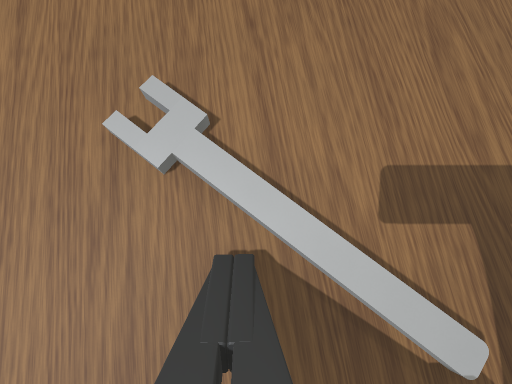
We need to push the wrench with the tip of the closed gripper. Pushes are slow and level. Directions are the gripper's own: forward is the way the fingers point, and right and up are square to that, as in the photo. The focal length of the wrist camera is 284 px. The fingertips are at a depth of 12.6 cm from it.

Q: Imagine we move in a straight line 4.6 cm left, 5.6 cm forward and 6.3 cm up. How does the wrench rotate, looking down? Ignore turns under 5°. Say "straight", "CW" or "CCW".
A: CW
